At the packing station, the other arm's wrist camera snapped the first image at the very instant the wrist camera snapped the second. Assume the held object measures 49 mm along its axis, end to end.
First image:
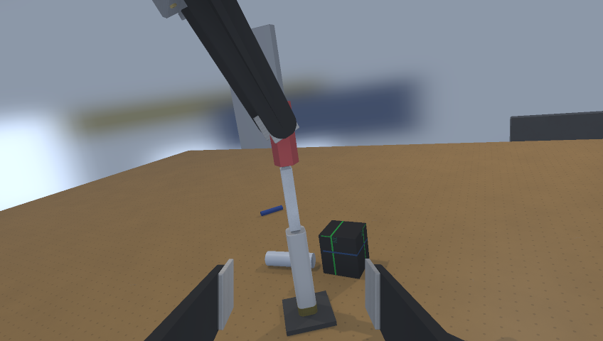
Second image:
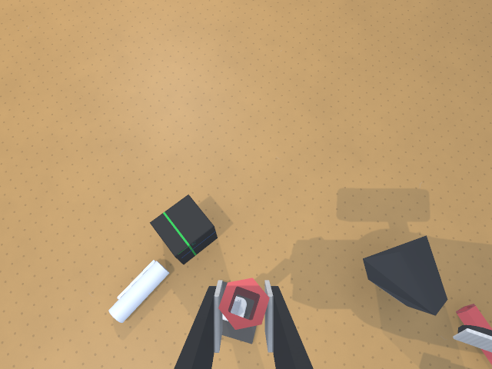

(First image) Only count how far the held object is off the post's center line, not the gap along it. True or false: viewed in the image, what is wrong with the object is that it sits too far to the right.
True

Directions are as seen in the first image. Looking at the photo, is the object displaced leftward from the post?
No

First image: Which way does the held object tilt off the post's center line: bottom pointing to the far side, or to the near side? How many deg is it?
far side, 1 degree

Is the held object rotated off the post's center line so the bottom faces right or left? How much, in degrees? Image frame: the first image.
0 degrees

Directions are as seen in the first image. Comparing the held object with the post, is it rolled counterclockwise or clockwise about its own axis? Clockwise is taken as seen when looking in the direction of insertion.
clockwise

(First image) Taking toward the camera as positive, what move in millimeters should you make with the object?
-6.2 mm

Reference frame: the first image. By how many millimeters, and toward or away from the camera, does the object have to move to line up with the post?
6.2 mm away from the camera.
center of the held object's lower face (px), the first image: [286, 163]
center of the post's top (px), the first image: [285, 166]
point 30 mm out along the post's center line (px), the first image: [280, 130]
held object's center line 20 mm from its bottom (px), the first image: [283, 139]
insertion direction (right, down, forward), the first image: [0.13, 0.96, 0.25]
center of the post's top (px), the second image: [230, 305]
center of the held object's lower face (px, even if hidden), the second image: [242, 306]
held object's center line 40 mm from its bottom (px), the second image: [243, 303]
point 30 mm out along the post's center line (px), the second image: [228, 303]
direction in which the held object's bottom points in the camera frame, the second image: [-0.02, 0.37, 0.93]
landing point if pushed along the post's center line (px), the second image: [242, 307]
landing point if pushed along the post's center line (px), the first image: [287, 167]

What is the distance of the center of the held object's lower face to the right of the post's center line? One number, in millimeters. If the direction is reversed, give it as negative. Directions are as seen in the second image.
+6.3

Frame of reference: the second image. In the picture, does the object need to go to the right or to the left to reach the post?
It needs to go to the left.
